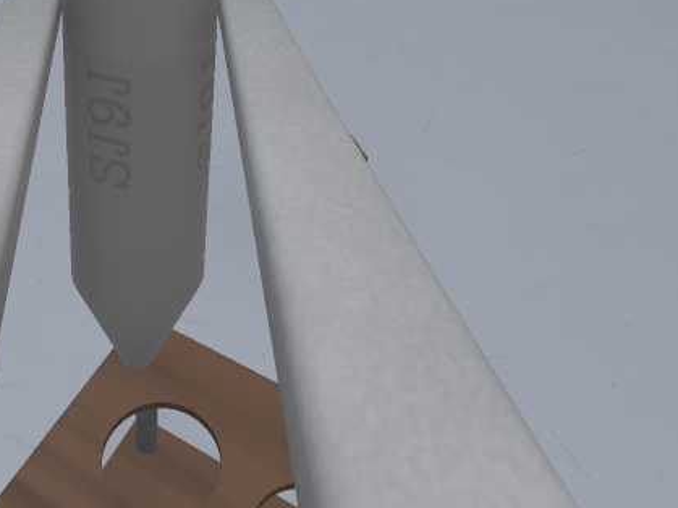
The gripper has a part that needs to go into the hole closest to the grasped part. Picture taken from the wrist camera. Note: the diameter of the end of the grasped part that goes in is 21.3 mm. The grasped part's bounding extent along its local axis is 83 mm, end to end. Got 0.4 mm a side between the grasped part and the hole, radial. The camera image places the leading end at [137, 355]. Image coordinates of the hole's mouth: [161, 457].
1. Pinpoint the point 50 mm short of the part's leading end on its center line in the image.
[139, 99]

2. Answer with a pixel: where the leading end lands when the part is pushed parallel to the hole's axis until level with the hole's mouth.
[136, 442]

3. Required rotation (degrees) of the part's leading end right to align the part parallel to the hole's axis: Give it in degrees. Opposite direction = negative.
0

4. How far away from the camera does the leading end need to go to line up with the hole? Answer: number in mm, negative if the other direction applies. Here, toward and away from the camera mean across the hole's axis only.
-2.8

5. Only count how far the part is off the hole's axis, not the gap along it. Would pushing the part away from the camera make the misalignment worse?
Yes

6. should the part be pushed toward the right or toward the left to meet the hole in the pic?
toward the right

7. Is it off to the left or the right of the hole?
left

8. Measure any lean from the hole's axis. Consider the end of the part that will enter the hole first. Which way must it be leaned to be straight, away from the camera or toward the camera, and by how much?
Away from the camera, 6°
